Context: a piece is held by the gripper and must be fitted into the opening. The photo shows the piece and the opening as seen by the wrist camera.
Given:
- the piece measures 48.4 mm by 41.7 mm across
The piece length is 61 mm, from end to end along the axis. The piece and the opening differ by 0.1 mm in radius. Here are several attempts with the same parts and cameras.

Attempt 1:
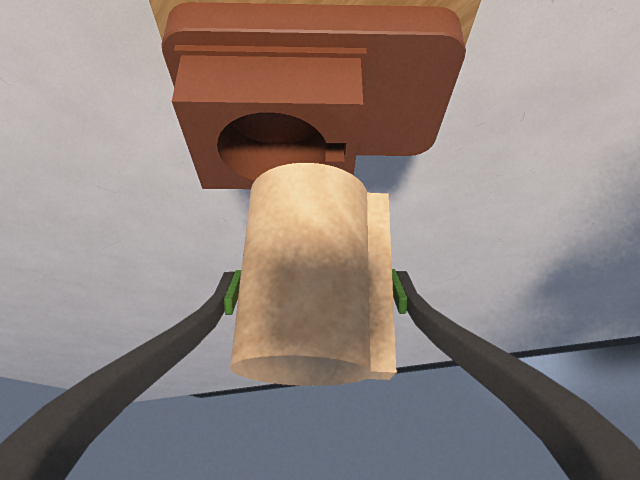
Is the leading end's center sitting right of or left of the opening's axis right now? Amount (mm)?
14.0 mm right
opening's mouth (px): (272, 151)
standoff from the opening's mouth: 21.9 mm

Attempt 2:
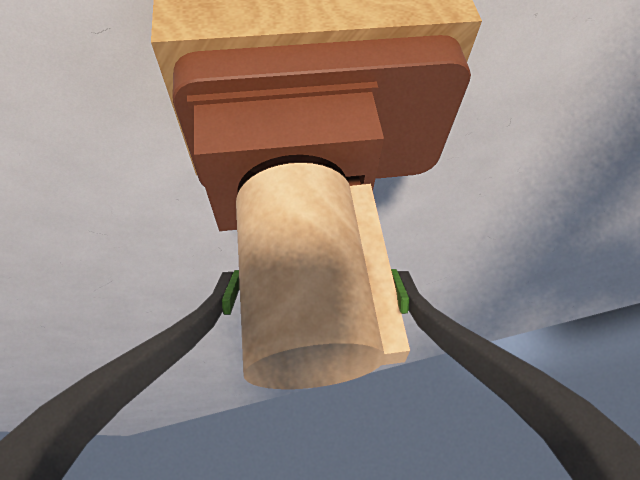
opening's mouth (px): (292, 190)
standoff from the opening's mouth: 9.7 mm

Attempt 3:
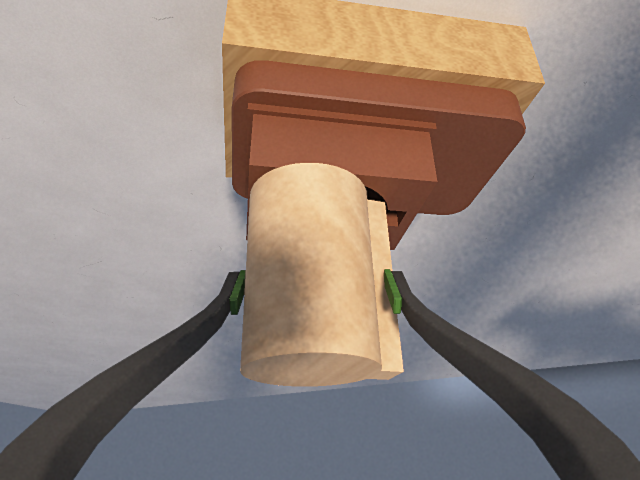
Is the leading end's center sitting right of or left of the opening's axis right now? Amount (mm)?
8.8 mm left
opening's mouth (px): (332, 213)
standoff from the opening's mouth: 0.6 mm

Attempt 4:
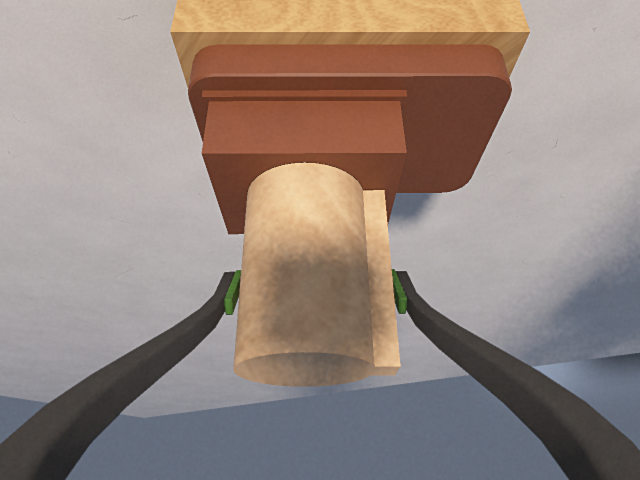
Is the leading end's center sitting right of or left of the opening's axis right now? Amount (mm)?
0.0 mm
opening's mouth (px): (305, 198)
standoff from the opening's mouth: 0.1 mm

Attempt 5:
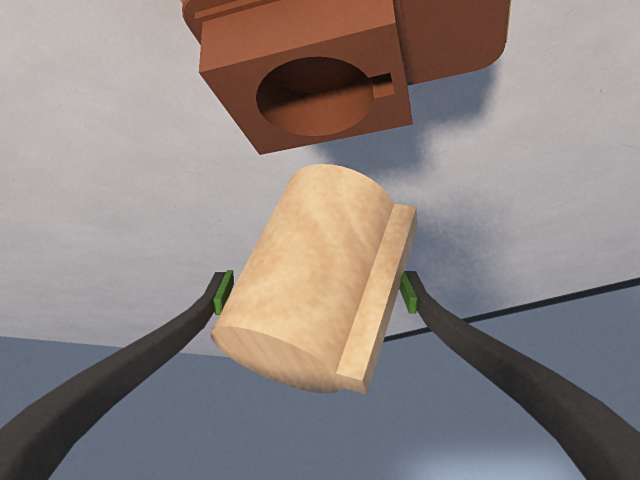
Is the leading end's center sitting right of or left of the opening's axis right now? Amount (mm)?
7.3 mm right
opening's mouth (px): (315, 100)
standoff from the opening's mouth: 33.7 mm

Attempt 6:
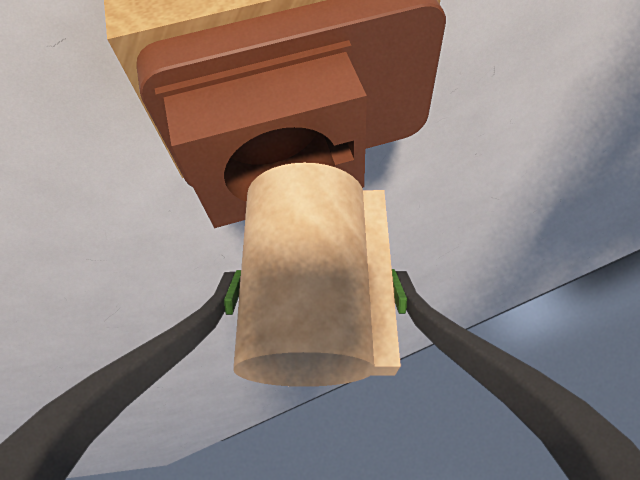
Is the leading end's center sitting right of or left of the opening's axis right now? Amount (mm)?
5.1 mm right
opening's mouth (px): (281, 169)
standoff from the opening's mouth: 12.8 mm

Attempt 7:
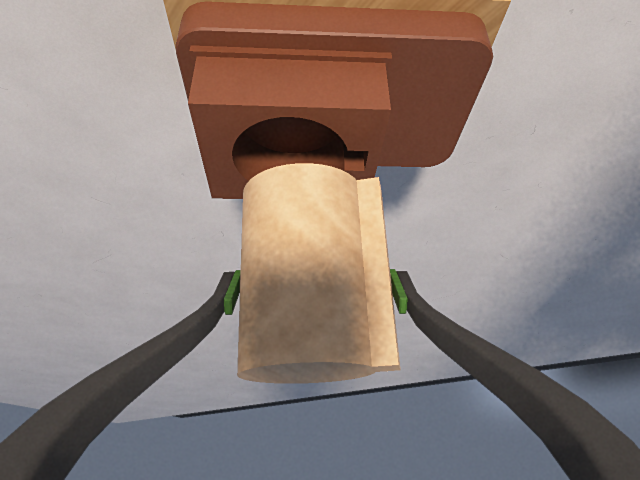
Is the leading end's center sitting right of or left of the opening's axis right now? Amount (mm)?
4.5 mm right
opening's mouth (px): (290, 159)
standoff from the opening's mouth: 13.7 mm

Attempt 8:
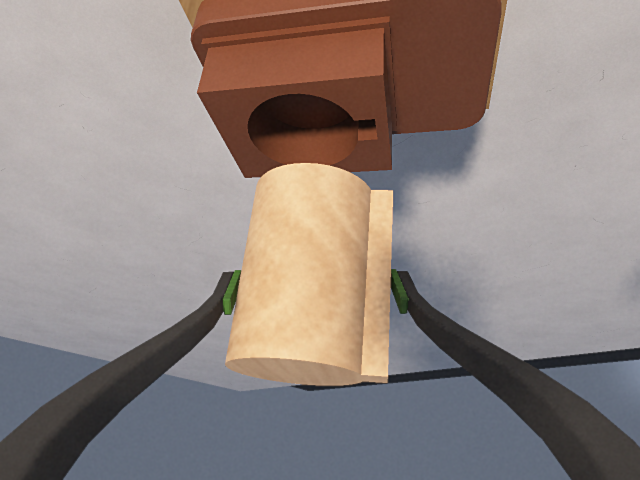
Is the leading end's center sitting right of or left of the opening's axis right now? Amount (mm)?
6.6 mm right
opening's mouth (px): (302, 134)
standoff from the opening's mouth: 26.4 mm
